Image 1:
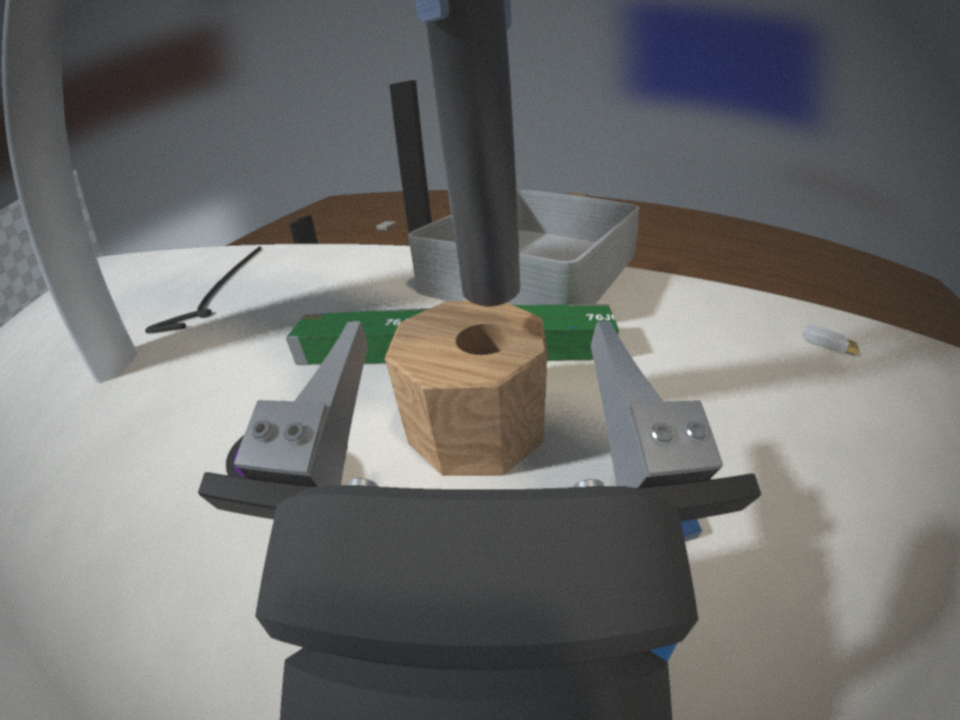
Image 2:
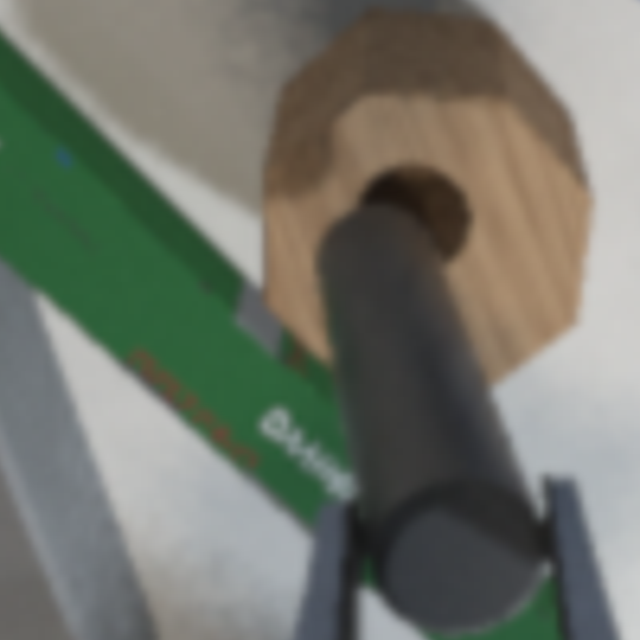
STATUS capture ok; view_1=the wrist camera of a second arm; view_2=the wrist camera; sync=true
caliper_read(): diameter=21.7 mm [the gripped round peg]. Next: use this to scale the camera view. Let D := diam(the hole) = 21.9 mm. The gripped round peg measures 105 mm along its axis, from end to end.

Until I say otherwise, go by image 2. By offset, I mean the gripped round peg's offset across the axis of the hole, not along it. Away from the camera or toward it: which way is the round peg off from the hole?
away

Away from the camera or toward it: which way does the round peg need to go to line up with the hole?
toward

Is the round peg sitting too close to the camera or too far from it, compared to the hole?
Too far

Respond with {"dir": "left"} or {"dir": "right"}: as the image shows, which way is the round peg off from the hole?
{"dir": "left"}

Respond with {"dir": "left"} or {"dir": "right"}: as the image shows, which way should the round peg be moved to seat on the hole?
{"dir": "right"}

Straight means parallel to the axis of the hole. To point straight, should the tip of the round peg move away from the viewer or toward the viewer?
toward

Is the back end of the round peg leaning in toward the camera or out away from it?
toward

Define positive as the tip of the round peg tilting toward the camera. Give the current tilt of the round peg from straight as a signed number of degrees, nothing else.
-5.4

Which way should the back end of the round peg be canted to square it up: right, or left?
It should be canted left.

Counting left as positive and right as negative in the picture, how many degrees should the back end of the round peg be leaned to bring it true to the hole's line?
6.6°

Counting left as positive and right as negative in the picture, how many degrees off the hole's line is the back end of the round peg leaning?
-6.6°
